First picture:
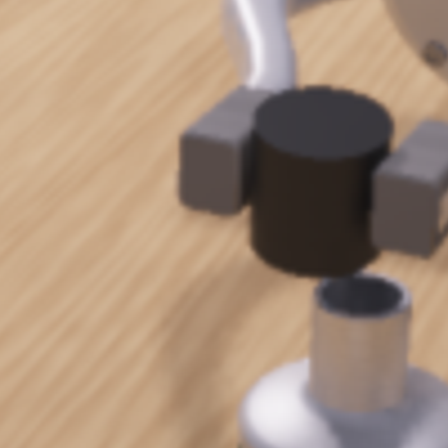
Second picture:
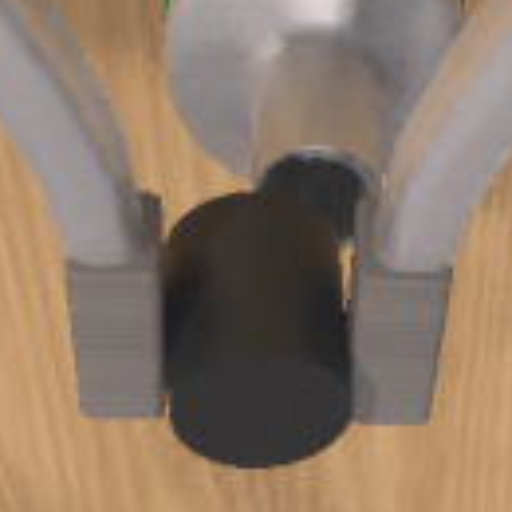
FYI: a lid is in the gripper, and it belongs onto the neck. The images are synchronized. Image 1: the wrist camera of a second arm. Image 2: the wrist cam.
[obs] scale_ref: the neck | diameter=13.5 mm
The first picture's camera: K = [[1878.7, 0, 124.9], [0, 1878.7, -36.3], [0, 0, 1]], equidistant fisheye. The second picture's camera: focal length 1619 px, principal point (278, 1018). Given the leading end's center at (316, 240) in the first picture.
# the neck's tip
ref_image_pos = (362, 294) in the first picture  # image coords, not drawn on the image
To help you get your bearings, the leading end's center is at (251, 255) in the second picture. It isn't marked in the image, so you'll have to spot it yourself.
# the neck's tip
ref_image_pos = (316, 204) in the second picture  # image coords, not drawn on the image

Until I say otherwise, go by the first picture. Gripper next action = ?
Tilt the lid's back end 7° away from the camera, pivoting on its leading end. Shift the lid 7 mm right and 2 mm towards the camera. Then guide it straight on.
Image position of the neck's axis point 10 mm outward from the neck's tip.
(365, 228)
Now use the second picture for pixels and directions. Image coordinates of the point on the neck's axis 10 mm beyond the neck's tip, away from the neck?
(318, 277)
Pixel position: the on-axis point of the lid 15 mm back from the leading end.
(259, 381)
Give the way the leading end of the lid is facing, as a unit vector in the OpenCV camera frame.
[-0.06, -0.96, 0.26]
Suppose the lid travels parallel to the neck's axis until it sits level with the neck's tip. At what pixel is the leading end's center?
(251, 205)
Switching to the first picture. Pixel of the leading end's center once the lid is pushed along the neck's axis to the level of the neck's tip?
(314, 285)
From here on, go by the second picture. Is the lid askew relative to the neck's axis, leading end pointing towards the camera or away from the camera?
Towards
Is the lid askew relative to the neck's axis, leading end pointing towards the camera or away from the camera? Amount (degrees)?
Towards, 6°
